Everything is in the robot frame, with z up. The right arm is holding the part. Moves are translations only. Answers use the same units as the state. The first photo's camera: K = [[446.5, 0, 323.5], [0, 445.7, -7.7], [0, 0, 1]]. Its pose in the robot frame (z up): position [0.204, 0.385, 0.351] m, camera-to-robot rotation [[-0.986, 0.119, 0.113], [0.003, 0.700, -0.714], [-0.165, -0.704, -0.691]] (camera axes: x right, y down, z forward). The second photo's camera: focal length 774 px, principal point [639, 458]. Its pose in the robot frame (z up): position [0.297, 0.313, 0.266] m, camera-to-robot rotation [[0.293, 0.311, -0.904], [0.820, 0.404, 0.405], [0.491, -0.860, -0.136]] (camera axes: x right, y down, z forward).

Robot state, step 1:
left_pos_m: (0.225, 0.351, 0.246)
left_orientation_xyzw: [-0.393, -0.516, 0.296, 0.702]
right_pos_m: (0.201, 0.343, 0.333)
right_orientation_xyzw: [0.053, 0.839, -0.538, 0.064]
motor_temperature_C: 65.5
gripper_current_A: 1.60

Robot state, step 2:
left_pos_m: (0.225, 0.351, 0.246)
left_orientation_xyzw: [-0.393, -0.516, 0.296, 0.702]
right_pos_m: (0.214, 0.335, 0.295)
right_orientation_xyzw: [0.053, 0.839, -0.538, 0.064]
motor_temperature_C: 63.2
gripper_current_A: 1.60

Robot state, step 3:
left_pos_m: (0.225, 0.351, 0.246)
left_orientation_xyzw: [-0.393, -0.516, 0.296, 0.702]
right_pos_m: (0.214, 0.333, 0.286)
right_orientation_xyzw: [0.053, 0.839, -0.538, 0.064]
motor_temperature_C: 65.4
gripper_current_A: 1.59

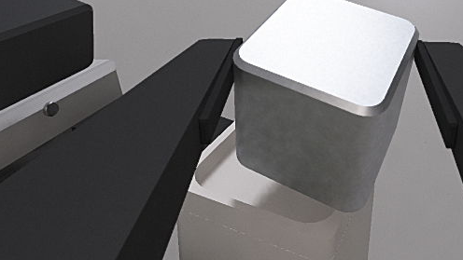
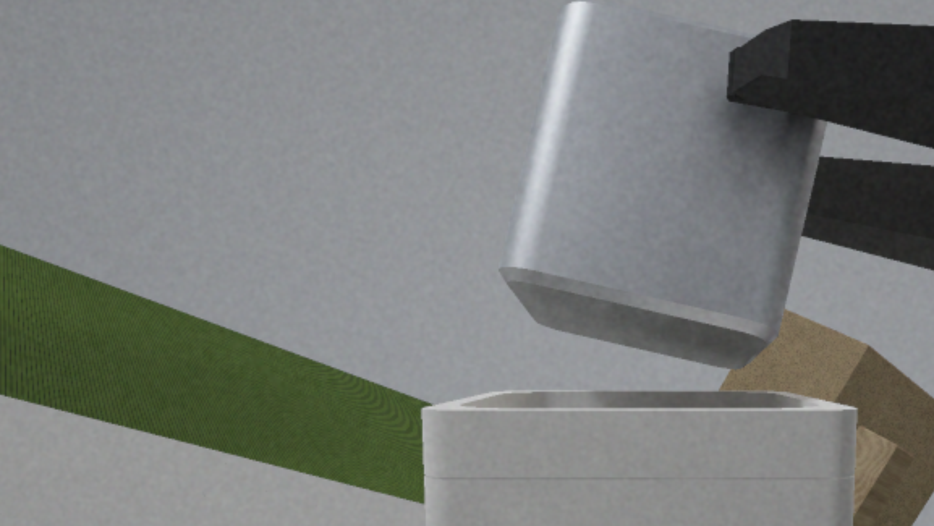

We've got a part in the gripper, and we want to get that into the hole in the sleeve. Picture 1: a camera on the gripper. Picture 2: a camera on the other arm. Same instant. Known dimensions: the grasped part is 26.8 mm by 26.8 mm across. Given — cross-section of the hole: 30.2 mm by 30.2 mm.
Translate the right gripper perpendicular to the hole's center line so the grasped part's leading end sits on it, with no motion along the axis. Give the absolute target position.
(0.221, 0.331, 0.286)

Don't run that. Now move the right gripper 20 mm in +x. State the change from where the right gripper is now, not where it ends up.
(0.020, 0.000, 0.000)
